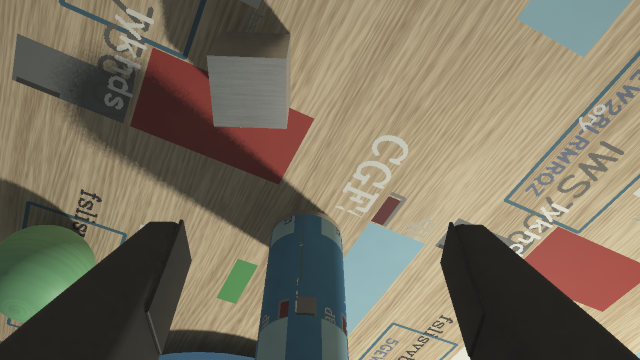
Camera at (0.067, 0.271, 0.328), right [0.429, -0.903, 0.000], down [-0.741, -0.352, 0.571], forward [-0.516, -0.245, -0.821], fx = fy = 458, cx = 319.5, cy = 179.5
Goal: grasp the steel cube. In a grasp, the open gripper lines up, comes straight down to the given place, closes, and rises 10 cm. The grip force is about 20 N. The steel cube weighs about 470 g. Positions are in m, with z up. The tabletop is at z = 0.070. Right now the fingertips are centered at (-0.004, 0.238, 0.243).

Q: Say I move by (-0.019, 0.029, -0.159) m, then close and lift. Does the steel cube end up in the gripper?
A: Yes

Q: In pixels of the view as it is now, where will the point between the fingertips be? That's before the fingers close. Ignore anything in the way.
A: (254, 47)
